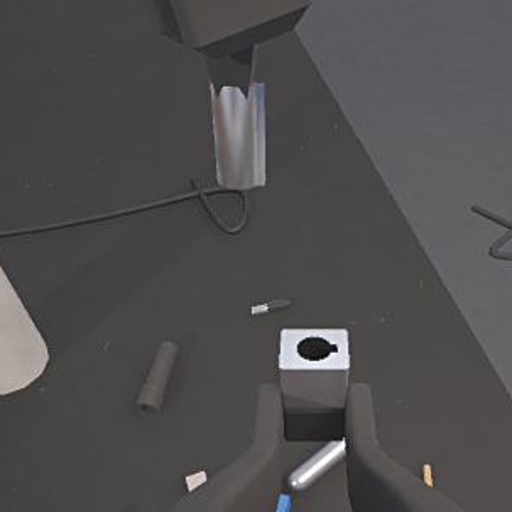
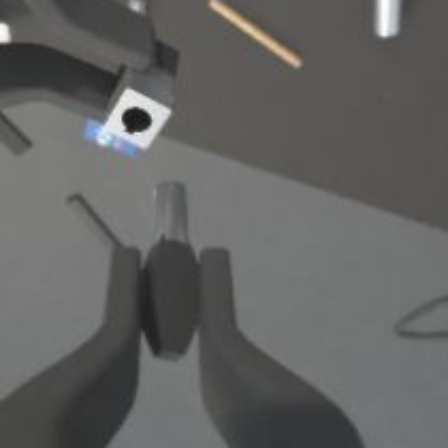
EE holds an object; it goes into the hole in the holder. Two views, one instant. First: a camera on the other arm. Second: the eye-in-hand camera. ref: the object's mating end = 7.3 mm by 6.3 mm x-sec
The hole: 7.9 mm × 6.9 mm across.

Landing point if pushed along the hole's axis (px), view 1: (255, 329)
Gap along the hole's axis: 29.3 mm
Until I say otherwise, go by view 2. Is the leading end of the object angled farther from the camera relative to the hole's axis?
No
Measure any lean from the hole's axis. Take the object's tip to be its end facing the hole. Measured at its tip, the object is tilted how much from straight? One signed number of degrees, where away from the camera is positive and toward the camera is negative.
-5.4°
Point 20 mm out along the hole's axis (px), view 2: (124, 182)
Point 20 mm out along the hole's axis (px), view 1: (314, 256)
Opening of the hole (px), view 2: (136, 119)
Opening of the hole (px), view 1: (314, 348)
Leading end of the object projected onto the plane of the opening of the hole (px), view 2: (183, 93)
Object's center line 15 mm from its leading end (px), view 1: (232, 64)
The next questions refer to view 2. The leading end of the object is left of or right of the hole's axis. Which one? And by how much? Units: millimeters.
Right, 9.1 mm
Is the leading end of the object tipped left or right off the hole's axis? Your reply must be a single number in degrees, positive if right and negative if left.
-5.7
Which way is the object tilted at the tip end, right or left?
Left
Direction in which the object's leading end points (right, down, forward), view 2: [0.01, -0.85, 0.52]
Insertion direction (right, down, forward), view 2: [0.09, -0.79, 0.61]
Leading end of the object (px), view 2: (170, 190)
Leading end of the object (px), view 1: (238, 182)
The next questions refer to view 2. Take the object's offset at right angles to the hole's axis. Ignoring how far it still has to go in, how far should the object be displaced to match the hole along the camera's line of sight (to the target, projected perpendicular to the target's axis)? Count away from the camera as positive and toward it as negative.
+9.1 mm
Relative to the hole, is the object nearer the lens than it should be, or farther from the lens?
Nearer
